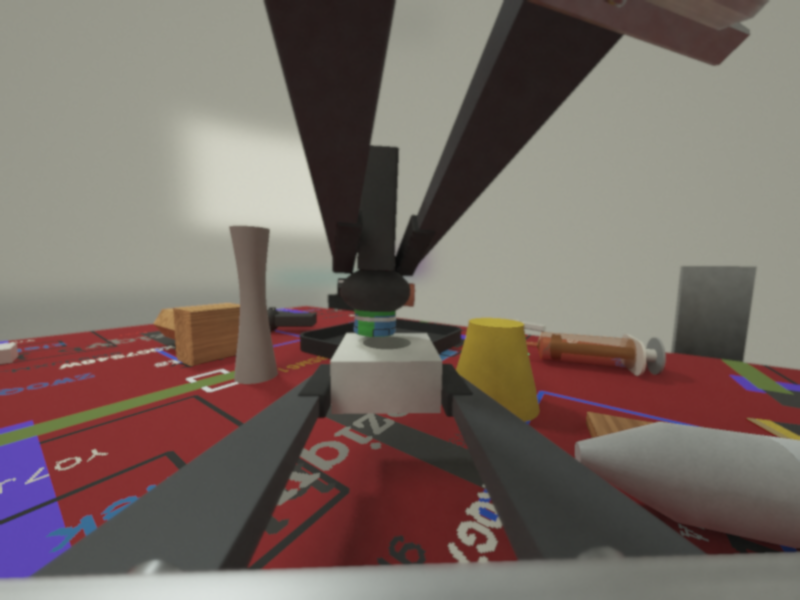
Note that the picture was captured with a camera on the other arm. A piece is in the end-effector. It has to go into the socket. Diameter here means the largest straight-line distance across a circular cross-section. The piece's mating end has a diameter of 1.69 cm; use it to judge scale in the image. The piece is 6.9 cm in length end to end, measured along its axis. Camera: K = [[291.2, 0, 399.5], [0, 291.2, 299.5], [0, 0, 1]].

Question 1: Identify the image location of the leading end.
[374, 333]
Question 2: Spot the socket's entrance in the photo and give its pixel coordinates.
[387, 342]
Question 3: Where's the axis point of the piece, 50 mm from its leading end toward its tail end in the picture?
[379, 209]
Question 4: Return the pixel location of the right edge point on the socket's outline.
[411, 342]
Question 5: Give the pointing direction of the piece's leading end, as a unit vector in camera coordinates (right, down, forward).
[-0.04, 1.00, 0.07]
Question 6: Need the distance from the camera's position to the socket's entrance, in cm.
11.7 cm
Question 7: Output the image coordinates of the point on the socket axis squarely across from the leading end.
[387, 335]
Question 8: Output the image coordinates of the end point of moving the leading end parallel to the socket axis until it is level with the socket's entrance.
[374, 339]
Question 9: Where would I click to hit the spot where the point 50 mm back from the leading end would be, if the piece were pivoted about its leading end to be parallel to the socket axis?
[375, 207]
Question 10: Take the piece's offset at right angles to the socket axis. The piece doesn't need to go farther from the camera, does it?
No, it doesn't.
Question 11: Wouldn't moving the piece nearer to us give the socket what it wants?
Yes
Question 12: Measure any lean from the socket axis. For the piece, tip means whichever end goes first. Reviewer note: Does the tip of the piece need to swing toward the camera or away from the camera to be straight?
The tip needs to swing 3° away from the camera.
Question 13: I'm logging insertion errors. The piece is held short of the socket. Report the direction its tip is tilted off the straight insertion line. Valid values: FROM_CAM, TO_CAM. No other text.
TO_CAM
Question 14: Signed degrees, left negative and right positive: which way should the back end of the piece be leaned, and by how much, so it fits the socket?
-2°
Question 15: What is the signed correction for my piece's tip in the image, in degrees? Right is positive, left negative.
2°
